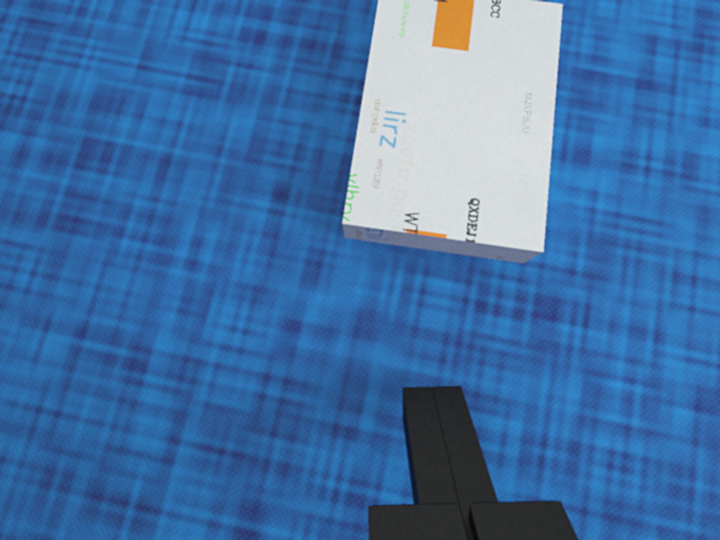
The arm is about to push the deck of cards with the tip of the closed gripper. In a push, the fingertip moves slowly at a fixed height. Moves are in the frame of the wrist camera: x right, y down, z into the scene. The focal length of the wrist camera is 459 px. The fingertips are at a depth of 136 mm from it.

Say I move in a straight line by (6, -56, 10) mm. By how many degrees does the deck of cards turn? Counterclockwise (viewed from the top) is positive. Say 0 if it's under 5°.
0
